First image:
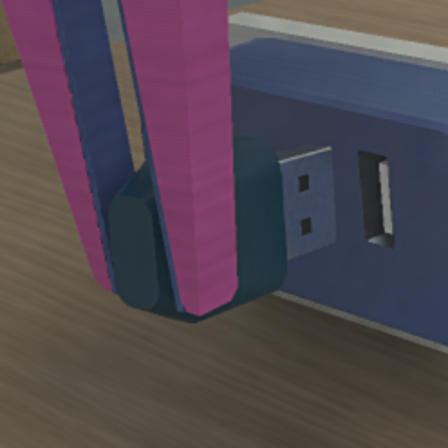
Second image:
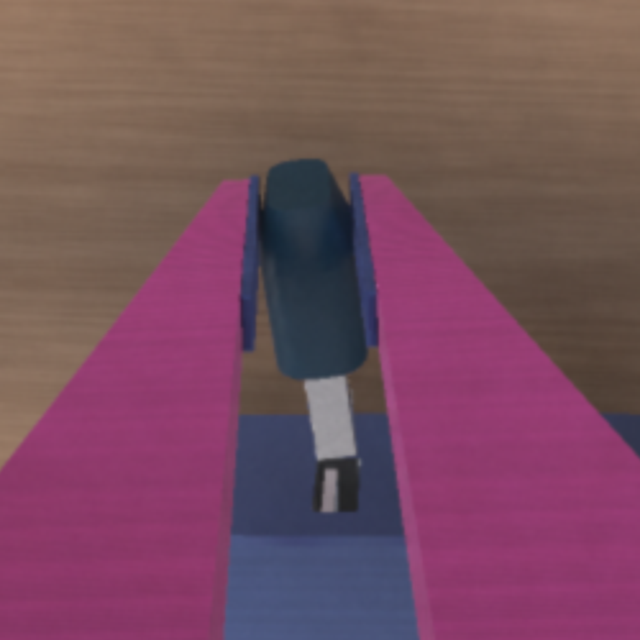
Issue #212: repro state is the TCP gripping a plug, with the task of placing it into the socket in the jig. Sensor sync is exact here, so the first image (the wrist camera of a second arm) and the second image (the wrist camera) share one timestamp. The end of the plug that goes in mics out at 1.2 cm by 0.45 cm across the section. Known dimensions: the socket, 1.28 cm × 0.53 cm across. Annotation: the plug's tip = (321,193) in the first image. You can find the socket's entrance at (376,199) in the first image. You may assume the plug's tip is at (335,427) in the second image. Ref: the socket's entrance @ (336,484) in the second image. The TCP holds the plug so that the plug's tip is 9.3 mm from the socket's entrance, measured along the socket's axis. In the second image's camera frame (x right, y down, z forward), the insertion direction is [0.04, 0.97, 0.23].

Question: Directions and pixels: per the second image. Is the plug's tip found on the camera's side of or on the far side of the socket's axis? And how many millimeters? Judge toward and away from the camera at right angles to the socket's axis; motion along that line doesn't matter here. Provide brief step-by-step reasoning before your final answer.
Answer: The second image: tip at (335,427), socket at (336,484)
The first image: tip at (321,193), socket at (376,199)
Let g be the gap along the axis, d the offset away from the second image's camera, and s the offset to the right in the second image
s ≈ 0.0 mm
In the second image it looks 6.2 mm out along the axis: 0.88 g + 0.48 d = 6.2
In the first image it looks -3.7 mm across the axis (down is positive): 0.89 d - 0.45 s = -3.7
Solving: g = 9.3 mm, d = -4.2 mm
Final answer: 4.2 mm to the camera's side

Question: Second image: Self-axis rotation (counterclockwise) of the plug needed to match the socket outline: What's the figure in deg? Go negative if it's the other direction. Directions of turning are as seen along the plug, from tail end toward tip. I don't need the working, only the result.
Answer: -4

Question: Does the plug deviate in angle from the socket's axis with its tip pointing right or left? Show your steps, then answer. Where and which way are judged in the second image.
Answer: Tip at (335,427)
30 mm back along its center line: (299,189)
If it were straight, that would be at (326,173)
The difference has a component of 28.1 px left
At about 9.34 px/mm, that's 28.1 / 9.34 = 3.0 mm
Its tail end leans asin(3.0 / 30) = 6° that way, so its tip points right
Final answer: right

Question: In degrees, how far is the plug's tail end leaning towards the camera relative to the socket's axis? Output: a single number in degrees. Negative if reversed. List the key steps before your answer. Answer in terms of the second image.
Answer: If it were straight, the plug would be seen about 63° from end-on
It's seen about 56° from end-on
Its tail end leans 63 - 56 = 7° towards the camera, so its tip points away from the camera
Final answer: 7
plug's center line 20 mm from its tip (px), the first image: (205,229)
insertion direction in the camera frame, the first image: [0.60, -0.32, 0.73]
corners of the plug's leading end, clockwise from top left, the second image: (314,399), (352,395), (358,456), (317,461)
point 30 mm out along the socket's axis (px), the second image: (328,241)
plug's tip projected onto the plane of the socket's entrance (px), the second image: (337,501)
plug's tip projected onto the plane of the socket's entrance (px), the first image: (372,169)

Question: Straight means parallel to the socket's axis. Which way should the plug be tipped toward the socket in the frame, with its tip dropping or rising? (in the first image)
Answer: rising

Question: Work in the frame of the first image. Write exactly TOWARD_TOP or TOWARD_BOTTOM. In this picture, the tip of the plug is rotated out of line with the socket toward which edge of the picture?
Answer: TOWARD_BOTTOM
